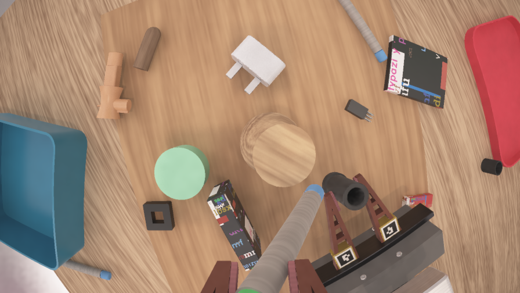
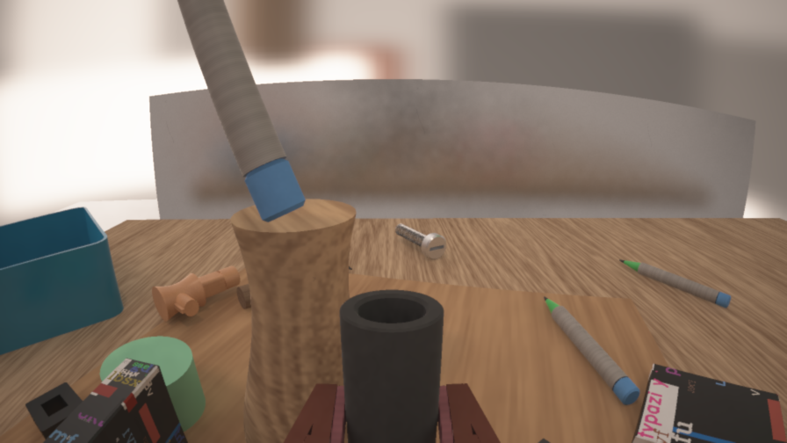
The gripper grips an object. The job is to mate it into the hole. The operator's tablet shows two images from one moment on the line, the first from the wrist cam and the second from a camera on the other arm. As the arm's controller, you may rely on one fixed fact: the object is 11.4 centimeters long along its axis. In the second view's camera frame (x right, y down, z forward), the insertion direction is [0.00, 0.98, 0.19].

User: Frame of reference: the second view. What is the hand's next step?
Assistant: Tilt the object's tail end 22.9 degrees to the right and 5.9 degrees nearer to the camera, pivoting on its leading end. Move the object 20 mm to the right and 23 mm nearer to the camera. Then guide it straight in.
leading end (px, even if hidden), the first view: [315, 192]
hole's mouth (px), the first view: [356, 196]
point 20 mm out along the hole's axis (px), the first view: [368, 203]
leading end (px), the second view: [285, 214]
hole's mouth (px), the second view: [391, 307]
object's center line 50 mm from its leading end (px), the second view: [207, 20]
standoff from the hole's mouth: 13 mm
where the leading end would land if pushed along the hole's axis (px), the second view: [289, 270]
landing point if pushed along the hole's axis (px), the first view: [310, 188]
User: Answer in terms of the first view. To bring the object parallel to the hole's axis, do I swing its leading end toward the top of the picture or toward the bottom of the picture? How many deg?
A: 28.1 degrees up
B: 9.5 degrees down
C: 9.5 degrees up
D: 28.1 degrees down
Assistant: B
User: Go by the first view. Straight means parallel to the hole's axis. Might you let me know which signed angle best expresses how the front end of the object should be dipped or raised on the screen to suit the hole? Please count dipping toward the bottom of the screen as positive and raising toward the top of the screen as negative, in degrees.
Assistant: +9.5°
